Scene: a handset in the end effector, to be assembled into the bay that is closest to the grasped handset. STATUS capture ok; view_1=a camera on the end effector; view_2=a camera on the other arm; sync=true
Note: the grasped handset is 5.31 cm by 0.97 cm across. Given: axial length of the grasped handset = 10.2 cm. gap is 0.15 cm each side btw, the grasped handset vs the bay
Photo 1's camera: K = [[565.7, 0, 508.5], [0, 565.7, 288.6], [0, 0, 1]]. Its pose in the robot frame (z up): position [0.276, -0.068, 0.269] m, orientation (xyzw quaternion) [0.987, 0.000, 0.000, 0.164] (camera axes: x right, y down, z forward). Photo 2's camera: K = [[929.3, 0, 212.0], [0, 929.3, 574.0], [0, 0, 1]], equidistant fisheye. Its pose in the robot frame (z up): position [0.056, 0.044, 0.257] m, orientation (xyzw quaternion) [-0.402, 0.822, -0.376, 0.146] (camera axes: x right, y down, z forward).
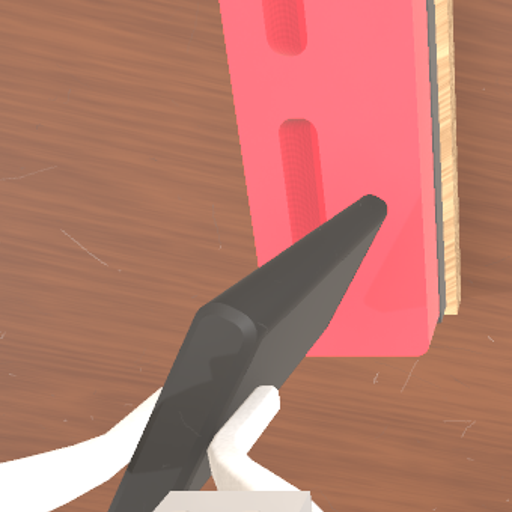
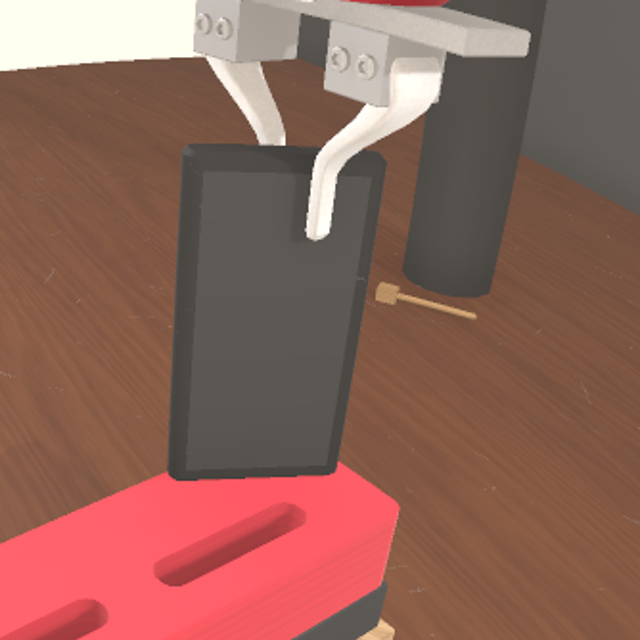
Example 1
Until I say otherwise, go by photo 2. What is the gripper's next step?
Roll the handset 31 deg anticlockwise, as seen from its rear end. Shift the handset 4 mm to the left and 23 mm toward the viewer. Then slide it straight in.

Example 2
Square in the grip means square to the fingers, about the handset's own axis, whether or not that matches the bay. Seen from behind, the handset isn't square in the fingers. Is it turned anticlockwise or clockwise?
clockwise

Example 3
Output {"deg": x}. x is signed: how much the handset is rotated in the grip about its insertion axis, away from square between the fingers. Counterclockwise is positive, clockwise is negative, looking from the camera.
{"deg": -31}

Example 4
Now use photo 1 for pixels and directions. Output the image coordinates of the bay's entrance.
(306, 204)

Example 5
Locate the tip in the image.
(344, 265)

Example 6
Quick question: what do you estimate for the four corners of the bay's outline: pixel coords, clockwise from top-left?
(276, 118), (315, 118), (333, 282), (297, 282)

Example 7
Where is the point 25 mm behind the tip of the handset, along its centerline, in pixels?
(320, 289)

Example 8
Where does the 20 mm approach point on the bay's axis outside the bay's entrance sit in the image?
(284, 216)

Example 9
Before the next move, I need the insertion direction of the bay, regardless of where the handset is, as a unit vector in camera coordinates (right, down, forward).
[0.00, -0.32, 0.95]

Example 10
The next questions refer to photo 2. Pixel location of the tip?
(252, 471)

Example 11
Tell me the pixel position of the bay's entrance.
(233, 541)

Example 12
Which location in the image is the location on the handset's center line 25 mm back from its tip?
(260, 403)

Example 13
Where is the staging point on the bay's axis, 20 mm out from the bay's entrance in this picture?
(238, 488)

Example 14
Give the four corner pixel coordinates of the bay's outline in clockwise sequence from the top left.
(144, 566), (287, 498), (314, 519), (171, 591)

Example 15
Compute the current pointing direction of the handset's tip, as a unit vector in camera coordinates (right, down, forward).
[-0.06, 0.74, 0.67]

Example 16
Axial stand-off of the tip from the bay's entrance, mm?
10 mm

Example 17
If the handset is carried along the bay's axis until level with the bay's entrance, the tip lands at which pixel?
(249, 496)

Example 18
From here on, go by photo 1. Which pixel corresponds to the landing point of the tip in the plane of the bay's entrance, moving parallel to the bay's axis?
(351, 257)

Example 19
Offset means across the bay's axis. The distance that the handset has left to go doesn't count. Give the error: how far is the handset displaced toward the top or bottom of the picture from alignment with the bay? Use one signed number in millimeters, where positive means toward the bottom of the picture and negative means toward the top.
+19 mm

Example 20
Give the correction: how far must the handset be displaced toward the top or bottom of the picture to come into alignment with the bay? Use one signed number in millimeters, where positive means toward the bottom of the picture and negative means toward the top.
-19 mm

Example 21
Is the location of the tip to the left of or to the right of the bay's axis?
right
